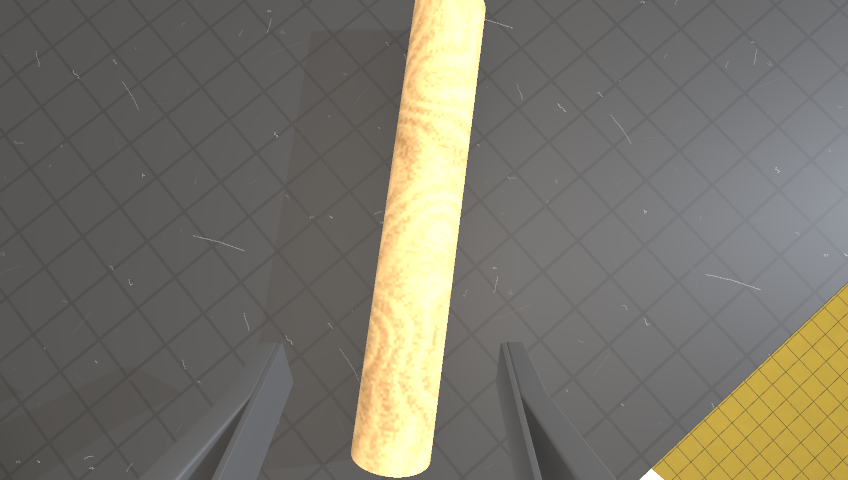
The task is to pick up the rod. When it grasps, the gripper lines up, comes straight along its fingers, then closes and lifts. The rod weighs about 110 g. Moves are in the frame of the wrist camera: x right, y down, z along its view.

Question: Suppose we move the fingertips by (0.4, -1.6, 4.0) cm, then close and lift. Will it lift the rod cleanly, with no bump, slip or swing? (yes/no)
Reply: no

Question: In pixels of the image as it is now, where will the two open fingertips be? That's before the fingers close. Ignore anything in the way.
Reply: (335, 288) and (486, 287)

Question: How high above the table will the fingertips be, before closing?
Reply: 3.4 cm

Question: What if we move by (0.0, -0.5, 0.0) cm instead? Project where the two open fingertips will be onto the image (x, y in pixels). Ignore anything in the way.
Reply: (288, 346) and (497, 345)

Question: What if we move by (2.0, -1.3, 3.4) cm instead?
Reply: (373, 298) and (531, 297)

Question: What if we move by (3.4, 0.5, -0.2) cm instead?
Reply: (407, 382) and (621, 382)

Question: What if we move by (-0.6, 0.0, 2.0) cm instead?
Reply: (293, 343) and (468, 343)

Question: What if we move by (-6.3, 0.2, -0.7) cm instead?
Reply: (45, 379) and (267, 379)

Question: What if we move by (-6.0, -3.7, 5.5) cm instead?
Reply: (199, 236) and (335, 236)
